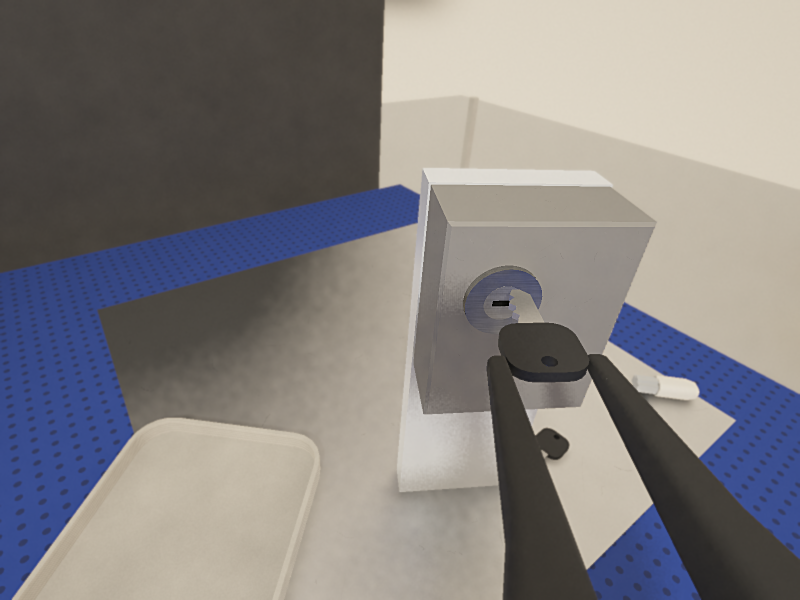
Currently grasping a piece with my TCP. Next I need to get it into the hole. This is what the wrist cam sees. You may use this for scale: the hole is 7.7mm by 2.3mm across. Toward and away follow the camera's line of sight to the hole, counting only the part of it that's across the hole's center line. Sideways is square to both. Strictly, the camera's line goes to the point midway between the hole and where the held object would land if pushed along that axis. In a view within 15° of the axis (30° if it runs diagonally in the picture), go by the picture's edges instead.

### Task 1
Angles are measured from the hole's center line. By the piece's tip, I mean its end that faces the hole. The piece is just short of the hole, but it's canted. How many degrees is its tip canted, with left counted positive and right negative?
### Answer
-3.0°

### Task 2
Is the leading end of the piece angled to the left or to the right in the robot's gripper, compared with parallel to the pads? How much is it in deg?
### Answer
0.0 degrees

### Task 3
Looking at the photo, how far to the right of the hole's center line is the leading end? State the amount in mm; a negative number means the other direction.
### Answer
5

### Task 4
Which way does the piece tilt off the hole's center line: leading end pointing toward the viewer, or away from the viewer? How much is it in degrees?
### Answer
5.2 degrees away

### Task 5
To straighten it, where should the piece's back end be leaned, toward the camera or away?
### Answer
It should be leaned away from the camera.

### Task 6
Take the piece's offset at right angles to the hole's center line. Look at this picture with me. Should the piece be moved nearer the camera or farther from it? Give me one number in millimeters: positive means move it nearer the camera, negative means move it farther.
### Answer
-8 mm
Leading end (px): (515, 292)
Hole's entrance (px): (503, 303)
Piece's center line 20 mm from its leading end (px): (532, 330)
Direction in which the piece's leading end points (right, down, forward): [-0.02, -0.53, 0.85]
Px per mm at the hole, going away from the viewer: 2.3
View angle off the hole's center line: 40.3 degrees
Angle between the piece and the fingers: 0.0 degrees
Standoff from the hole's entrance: 7 mm
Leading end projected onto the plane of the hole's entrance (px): (508, 280)
